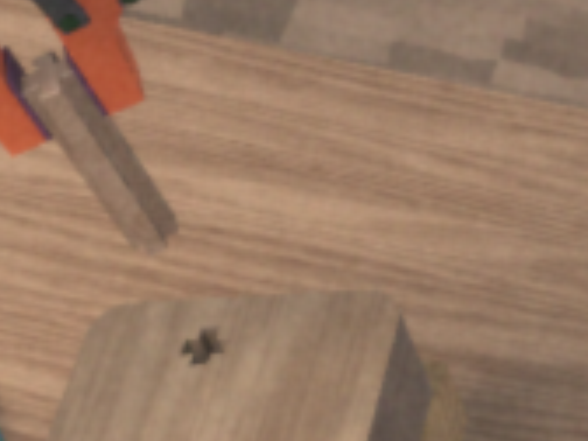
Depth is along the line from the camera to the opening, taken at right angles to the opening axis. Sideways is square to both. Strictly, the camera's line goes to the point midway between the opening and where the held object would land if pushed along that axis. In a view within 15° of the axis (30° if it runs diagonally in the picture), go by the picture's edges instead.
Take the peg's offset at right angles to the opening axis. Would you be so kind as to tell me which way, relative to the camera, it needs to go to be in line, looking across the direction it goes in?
Toward the camera
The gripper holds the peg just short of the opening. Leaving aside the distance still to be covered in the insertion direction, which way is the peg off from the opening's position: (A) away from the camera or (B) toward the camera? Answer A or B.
A
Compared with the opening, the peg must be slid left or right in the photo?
Left
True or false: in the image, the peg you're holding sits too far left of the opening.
False
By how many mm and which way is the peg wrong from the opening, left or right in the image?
3 mm right
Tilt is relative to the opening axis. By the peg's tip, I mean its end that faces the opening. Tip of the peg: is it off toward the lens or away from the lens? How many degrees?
Away from the lens, 9°
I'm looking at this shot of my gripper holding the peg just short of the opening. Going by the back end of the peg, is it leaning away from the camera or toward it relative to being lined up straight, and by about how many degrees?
Toward the camera, 9°
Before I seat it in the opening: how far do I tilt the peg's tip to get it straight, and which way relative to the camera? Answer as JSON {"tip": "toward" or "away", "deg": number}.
{"tip": "toward", "deg": 9}
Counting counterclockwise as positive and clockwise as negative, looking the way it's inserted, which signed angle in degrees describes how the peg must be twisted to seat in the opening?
-23°
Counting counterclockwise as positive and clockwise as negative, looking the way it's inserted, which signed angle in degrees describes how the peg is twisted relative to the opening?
23°
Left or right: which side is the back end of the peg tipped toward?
Left
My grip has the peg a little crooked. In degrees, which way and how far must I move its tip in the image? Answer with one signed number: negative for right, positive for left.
4°
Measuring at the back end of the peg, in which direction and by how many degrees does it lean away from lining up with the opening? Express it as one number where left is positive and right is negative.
+4°
